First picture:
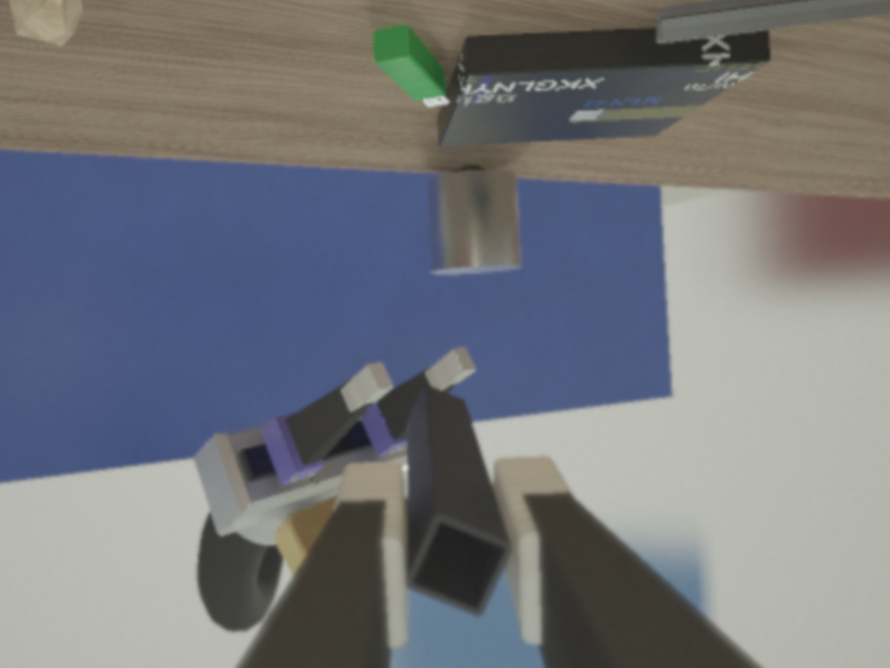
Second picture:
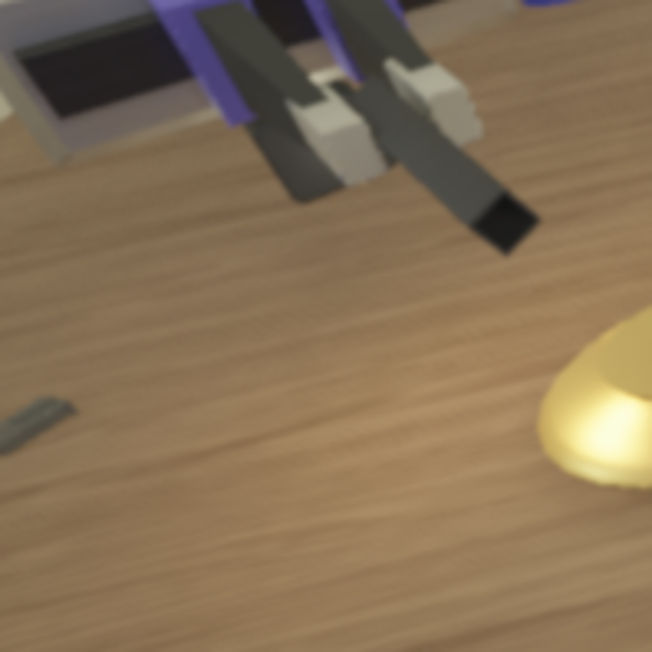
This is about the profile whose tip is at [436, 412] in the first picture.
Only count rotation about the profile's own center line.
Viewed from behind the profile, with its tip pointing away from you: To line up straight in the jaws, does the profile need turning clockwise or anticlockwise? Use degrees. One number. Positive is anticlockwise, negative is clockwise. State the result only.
26
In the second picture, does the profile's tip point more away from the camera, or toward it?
Toward
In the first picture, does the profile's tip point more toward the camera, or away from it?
Away
